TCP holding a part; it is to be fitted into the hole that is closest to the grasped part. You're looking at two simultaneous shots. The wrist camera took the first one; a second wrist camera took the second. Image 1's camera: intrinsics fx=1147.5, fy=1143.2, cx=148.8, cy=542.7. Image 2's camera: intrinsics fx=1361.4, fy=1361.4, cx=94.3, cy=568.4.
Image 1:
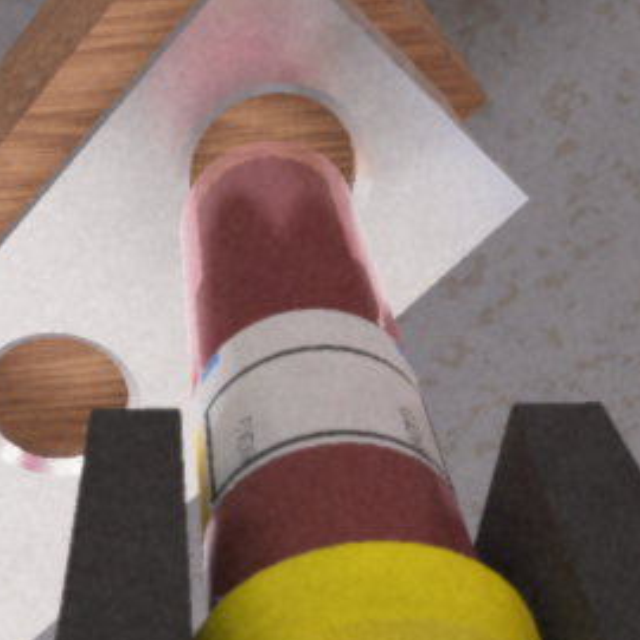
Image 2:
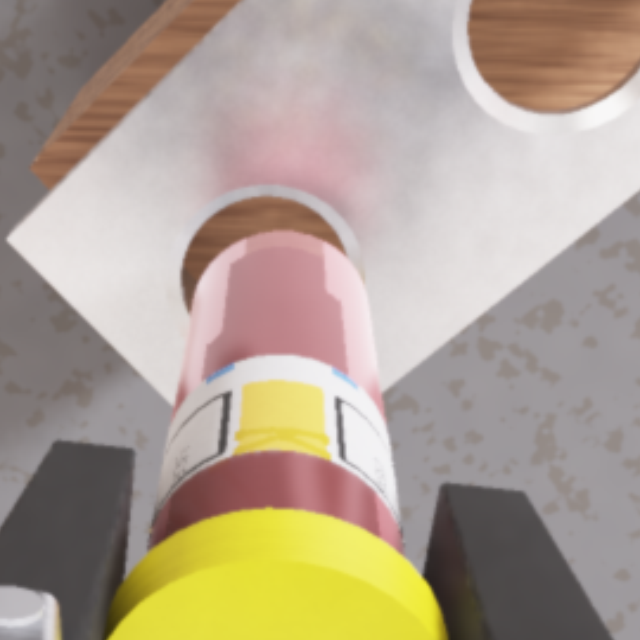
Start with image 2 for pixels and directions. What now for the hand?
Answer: Move the part 2 mm left. Then push it straight in.
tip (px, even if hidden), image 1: (266, 222)
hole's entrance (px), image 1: (273, 182)
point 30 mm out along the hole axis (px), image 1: (296, 282)
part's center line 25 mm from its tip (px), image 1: (285, 315)
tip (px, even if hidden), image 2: (279, 315)
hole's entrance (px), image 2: (264, 284)
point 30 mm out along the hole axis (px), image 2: (260, 363)
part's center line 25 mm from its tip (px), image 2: (277, 387)
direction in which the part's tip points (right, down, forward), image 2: [0.12, -0.50, 0.86]
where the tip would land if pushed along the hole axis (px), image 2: (279, 284)
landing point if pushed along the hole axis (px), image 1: (258, 184)
